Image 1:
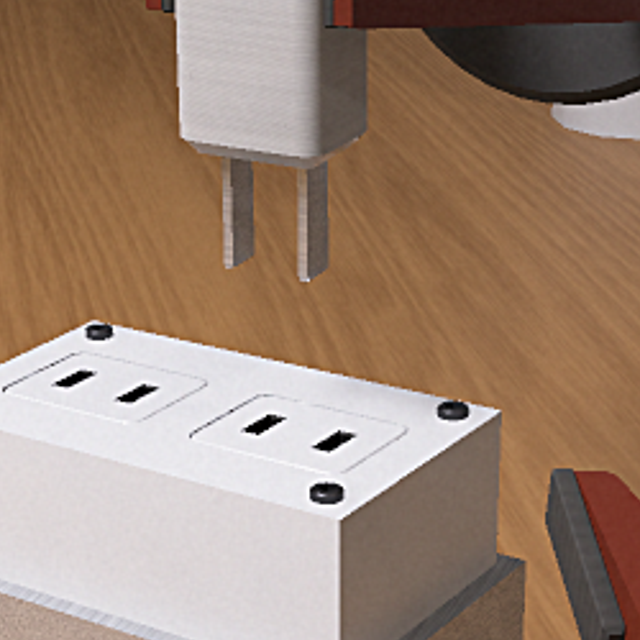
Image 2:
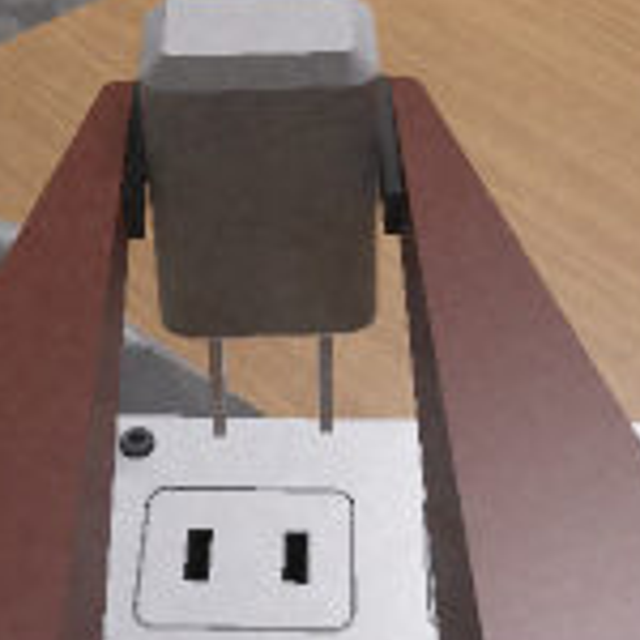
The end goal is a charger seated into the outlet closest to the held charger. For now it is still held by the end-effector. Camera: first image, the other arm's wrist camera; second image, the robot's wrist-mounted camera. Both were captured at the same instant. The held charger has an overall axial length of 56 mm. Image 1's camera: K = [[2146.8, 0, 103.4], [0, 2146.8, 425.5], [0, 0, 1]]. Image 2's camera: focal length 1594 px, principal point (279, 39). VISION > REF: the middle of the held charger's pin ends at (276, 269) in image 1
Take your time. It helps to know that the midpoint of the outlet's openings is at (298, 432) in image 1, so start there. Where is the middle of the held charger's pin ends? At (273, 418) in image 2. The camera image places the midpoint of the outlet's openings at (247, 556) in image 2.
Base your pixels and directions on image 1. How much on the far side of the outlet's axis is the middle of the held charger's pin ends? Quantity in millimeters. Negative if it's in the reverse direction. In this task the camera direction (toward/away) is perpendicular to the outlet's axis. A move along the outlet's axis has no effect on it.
2.0

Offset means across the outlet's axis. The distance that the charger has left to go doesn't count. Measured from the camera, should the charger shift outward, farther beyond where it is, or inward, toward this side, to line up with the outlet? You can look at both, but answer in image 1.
Inward

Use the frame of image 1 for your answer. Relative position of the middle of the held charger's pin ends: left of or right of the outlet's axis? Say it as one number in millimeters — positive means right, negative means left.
-3.2

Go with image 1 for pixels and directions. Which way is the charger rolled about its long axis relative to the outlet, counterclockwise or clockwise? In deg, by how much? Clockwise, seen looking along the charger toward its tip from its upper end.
Counterclockwise, 3 degrees
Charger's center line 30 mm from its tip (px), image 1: (272, 72)
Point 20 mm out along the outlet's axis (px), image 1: (298, 308)
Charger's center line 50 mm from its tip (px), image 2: (260, 69)
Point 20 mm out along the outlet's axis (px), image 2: (243, 450)
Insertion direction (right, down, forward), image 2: [0.01, 0.83, 0.56]
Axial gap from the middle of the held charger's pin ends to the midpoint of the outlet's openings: 25.6 mm
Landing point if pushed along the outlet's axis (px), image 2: (276, 556)
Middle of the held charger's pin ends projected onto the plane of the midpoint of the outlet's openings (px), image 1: (277, 427)
